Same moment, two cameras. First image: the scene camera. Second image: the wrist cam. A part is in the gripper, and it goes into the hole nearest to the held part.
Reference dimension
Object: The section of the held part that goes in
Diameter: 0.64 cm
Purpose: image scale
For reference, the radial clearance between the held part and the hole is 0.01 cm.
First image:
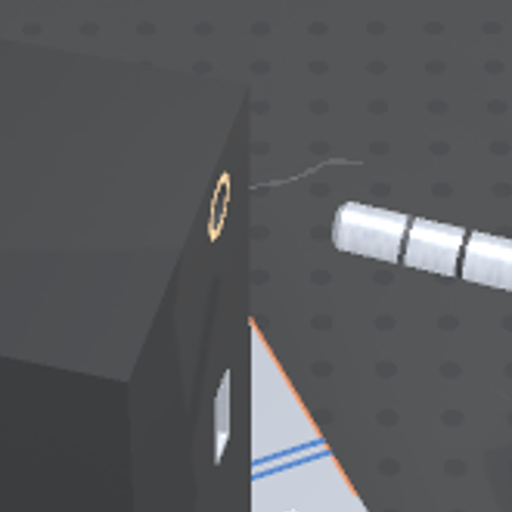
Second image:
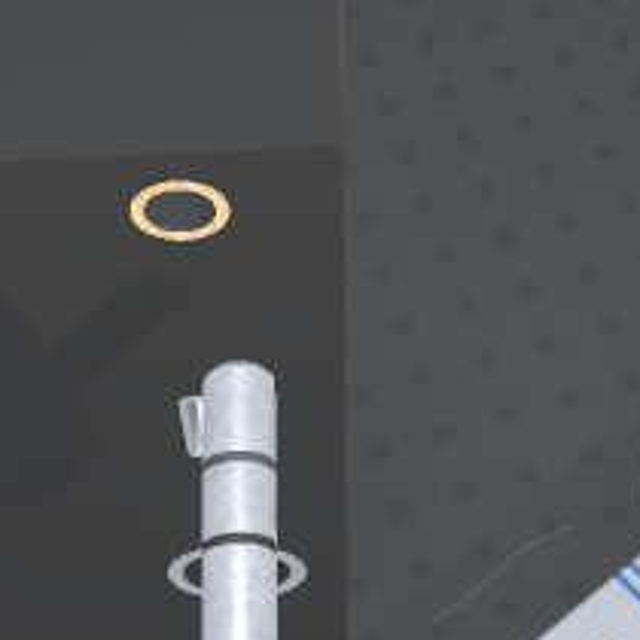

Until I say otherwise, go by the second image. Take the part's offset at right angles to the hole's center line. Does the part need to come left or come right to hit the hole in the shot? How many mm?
Left, 5.2 mm

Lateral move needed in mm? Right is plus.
-5.2 mm

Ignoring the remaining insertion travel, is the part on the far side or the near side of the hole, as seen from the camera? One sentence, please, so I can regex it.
It is on the far side.

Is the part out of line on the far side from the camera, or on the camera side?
On the far side from the camera, 3.8 mm.

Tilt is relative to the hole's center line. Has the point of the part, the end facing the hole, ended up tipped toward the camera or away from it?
Toward the camera
